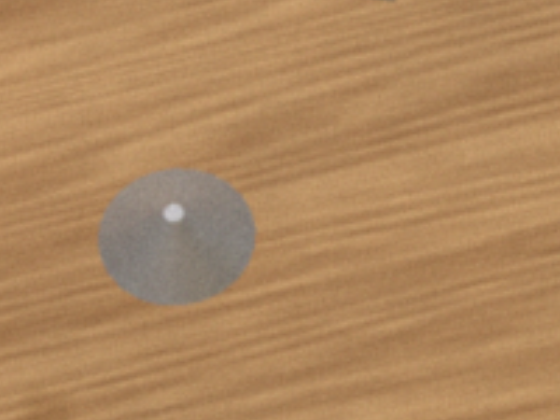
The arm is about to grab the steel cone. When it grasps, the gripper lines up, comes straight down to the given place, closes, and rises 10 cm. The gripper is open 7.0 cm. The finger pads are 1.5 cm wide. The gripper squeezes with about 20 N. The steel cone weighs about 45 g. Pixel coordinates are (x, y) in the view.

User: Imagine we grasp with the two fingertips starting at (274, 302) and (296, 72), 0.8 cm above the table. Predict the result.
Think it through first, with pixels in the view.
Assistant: Way in: clear.
Between the pads: nothing. They close 0.7 cm short of it.
Answer: The fingers miss it, and close on air.
